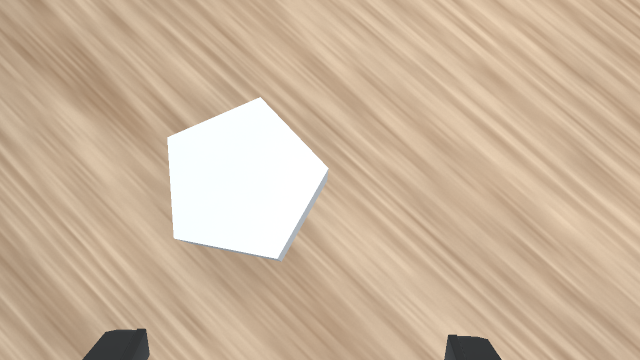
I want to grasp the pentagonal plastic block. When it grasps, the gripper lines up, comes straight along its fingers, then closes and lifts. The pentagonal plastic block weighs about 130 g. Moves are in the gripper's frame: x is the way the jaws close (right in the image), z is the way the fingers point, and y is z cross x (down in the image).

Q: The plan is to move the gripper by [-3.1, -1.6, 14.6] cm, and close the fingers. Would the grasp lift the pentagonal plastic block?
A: No
